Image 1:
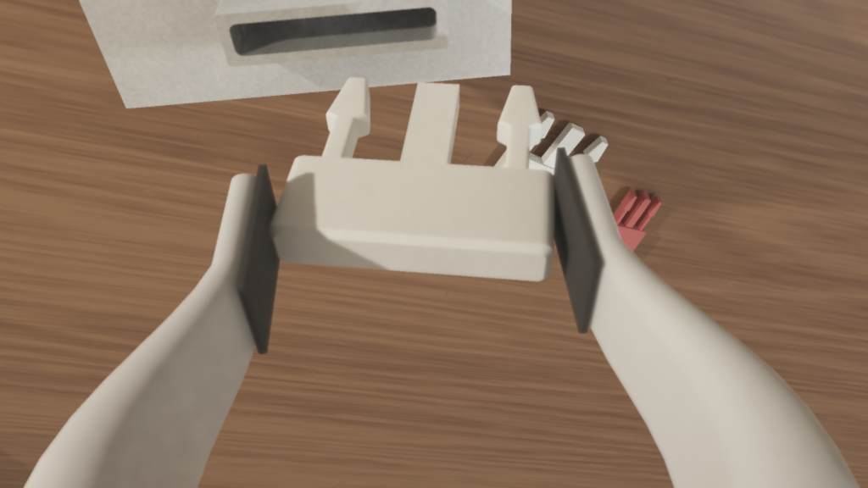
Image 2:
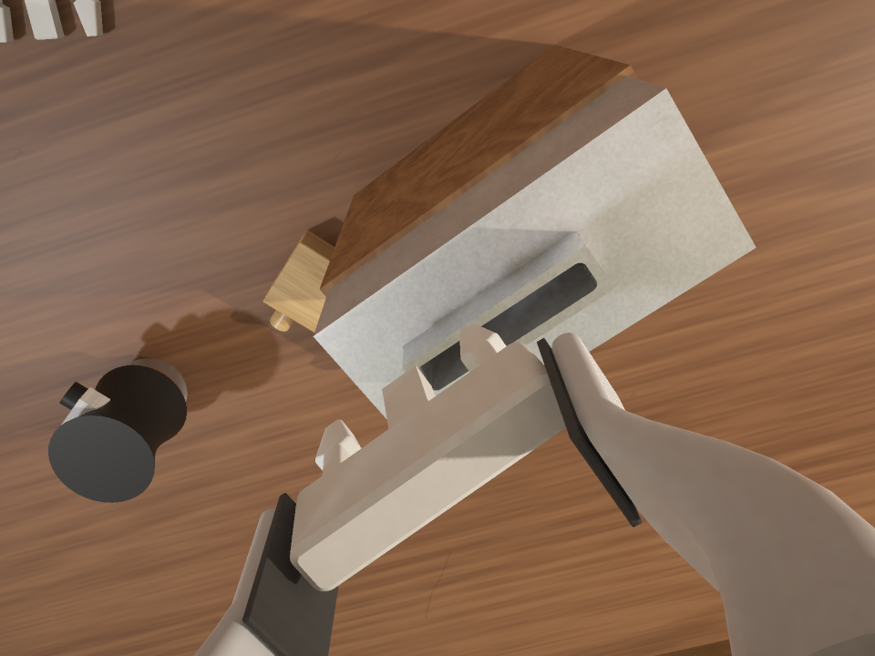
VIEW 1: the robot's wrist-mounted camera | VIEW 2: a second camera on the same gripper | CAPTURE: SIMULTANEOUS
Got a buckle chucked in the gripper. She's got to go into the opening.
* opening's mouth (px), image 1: (334, 32)
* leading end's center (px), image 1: (439, 92)
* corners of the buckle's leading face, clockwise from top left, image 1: (347, 77), (532, 86), (530, 108), (350, 99)
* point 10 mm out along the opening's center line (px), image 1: (332, 60)
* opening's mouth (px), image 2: (505, 329)
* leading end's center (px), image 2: (406, 386)
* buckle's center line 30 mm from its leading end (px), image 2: (427, 463)
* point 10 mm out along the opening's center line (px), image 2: (511, 353)
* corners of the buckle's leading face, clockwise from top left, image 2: (323, 429), (475, 322), (490, 343), (339, 449)
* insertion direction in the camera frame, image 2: [-0.01, -0.41, 0.91]
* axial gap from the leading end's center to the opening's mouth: 12 mm
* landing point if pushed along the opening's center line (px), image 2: (407, 354)
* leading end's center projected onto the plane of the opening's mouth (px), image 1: (434, 56)
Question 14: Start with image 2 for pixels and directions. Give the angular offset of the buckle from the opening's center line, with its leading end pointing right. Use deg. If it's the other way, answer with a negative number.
-7
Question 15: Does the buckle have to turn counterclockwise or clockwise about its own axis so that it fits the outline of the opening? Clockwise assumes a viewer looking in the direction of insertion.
counterclockwise
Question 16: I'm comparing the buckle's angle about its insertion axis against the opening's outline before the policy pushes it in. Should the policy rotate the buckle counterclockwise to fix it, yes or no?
Yes.
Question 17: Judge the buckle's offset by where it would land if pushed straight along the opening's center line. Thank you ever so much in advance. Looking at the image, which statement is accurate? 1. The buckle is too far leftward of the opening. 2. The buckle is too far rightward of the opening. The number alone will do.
1
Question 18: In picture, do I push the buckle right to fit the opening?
Yes
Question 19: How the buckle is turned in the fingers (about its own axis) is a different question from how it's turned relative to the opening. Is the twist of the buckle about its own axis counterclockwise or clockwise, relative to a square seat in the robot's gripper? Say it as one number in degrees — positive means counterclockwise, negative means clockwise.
0
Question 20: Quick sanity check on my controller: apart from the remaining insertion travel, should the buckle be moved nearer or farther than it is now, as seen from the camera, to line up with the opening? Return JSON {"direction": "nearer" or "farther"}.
{"direction": "nearer"}
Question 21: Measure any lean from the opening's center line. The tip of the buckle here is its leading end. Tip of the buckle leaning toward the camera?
No
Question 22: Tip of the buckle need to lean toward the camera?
Yes
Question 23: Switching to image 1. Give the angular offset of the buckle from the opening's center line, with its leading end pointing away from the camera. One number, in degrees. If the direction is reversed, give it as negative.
-5
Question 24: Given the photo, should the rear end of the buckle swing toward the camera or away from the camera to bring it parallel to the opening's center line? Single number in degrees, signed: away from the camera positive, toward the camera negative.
-5
